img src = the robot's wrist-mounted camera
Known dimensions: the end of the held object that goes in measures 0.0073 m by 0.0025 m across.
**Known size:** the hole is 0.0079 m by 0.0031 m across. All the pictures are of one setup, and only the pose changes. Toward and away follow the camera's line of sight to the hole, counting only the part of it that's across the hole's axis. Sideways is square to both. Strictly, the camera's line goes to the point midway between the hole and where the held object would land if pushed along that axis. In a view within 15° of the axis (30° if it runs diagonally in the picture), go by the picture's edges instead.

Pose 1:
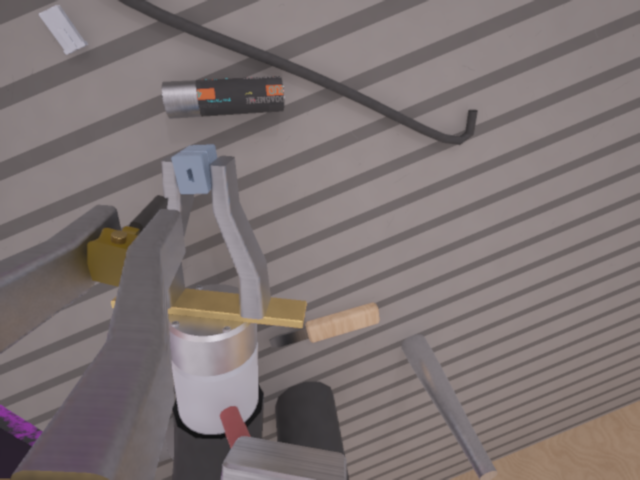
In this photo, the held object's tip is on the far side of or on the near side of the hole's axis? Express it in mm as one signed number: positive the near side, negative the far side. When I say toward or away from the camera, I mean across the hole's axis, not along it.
-4.4

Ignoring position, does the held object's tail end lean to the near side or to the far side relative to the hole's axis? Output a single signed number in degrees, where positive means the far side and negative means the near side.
-3

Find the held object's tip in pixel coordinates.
(165, 203)

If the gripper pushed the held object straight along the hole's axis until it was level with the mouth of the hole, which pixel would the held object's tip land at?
(187, 183)

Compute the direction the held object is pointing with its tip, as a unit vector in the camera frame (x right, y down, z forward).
[0.00, -0.49, 0.87]

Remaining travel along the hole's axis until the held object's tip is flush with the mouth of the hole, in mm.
27.5 mm

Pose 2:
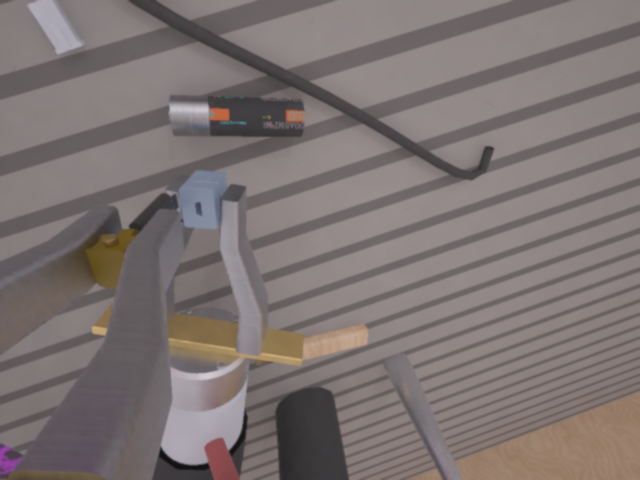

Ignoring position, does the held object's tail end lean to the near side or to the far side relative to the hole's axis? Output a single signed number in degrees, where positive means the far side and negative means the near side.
4

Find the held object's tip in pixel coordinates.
(175, 200)

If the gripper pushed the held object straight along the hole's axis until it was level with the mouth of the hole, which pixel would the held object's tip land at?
(175, 200)

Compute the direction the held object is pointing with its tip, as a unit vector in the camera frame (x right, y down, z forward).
[0.11, -0.54, 0.83]

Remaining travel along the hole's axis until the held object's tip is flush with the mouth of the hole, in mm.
0.3 mm

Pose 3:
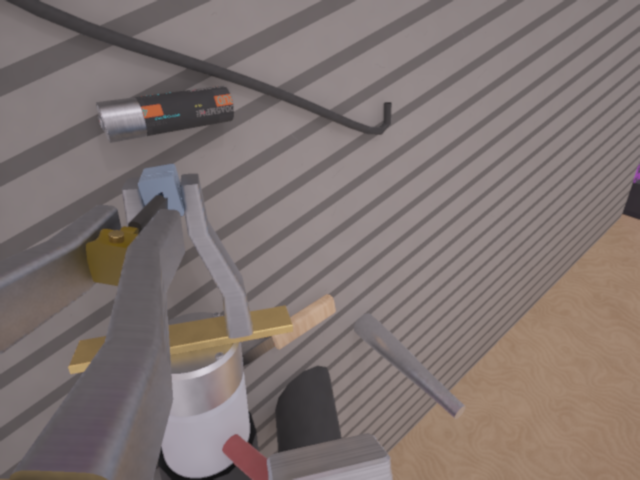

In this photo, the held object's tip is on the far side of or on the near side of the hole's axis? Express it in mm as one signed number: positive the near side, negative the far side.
1.0

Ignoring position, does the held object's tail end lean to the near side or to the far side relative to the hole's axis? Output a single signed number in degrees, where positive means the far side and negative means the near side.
8

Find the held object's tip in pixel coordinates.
(165, 203)

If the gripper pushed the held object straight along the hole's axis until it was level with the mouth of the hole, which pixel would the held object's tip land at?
(166, 198)

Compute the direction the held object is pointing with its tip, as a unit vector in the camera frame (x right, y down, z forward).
[0.00, -0.49, 0.87]

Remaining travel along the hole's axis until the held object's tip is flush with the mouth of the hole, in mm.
6.2 mm

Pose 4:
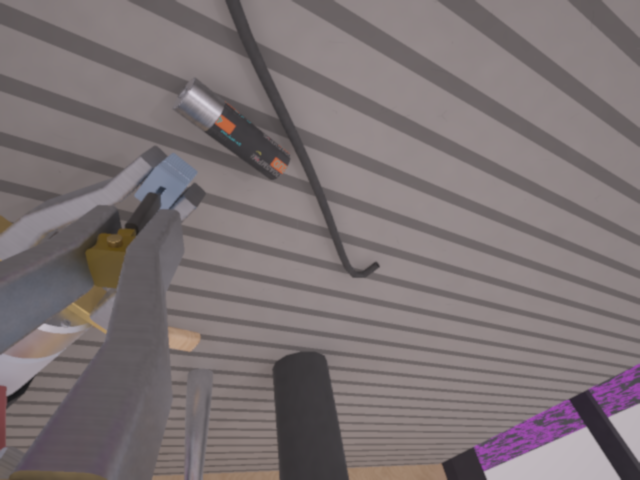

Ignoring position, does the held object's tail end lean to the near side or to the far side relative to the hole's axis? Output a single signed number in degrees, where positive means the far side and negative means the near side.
1

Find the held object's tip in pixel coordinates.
(158, 199)

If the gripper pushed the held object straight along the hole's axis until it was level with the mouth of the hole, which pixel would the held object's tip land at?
(163, 193)

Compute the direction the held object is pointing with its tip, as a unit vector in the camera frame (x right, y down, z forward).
[-0.05, -0.55, 0.83]

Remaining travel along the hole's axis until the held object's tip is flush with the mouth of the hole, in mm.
6.5 mm

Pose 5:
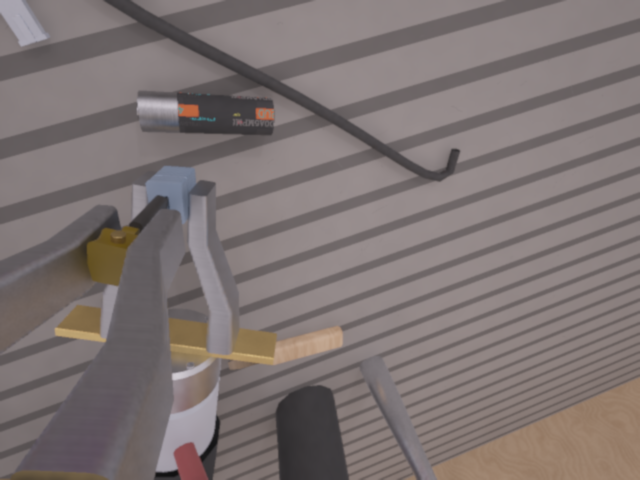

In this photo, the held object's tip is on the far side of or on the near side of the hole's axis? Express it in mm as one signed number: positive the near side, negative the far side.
0.1

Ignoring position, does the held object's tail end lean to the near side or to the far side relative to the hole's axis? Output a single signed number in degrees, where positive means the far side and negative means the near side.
0

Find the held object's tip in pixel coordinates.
(165, 203)

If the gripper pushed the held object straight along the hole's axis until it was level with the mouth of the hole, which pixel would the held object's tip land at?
(165, 203)

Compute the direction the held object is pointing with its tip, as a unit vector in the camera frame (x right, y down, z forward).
[0.00, -0.49, 0.87]

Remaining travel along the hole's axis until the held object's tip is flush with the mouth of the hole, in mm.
0.1 mm

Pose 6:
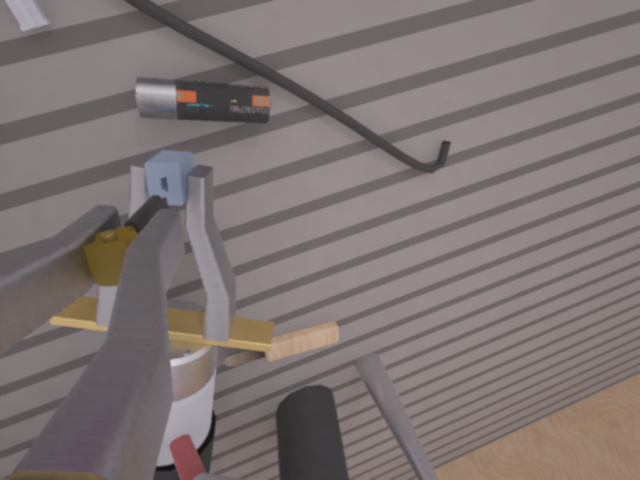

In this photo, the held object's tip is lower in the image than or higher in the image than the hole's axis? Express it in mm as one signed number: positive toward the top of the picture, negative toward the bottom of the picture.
-7.2

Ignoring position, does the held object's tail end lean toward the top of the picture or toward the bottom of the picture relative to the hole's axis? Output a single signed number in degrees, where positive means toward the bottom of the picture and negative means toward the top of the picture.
2

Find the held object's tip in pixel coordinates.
(165, 203)

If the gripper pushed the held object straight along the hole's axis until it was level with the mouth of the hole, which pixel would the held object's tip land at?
(170, 198)

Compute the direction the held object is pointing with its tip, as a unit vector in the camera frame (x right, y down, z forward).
[0.00, -0.49, 0.87]

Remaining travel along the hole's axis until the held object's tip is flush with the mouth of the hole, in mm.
6.7 mm
